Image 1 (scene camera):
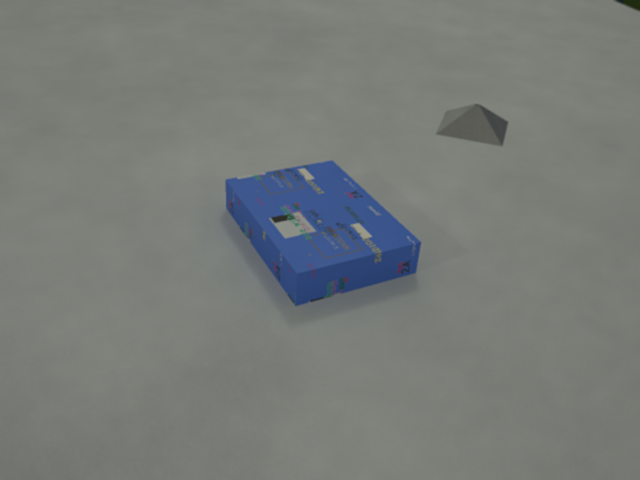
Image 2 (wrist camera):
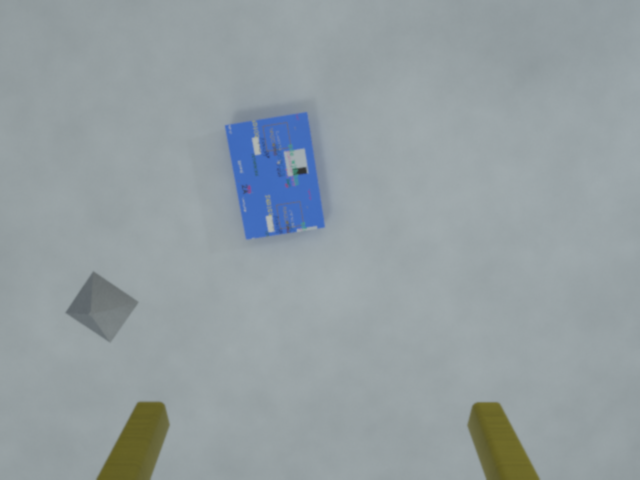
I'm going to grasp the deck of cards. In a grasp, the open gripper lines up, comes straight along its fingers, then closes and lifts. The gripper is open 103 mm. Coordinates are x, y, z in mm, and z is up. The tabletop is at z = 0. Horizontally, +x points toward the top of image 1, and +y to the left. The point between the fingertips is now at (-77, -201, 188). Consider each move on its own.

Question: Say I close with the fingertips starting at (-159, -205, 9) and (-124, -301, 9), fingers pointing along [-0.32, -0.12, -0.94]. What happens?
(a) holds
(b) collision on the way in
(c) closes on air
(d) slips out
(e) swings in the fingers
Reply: a

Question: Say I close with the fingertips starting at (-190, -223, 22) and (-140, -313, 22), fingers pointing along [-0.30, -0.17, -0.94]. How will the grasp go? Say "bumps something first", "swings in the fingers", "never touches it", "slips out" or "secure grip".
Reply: never touches it

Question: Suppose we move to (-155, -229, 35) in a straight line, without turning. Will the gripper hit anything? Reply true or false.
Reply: false

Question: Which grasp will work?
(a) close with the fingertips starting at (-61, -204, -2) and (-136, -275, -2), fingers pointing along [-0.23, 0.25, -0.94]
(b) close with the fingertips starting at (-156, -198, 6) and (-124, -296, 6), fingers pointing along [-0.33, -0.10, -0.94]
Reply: (b)

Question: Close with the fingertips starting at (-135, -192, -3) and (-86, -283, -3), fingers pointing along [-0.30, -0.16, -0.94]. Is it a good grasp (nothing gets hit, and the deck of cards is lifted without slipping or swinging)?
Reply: No

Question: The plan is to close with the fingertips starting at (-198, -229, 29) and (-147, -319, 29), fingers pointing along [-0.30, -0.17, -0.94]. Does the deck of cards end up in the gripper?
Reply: No
